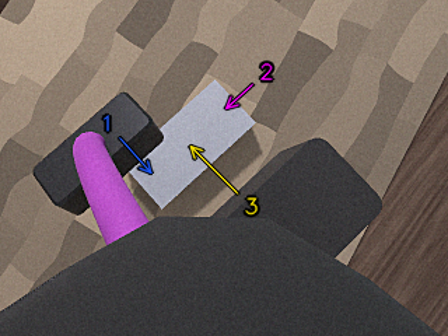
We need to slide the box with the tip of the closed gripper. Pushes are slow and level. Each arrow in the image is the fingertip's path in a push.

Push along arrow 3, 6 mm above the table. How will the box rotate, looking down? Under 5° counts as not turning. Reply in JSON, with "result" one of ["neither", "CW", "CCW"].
{"result": "neither"}
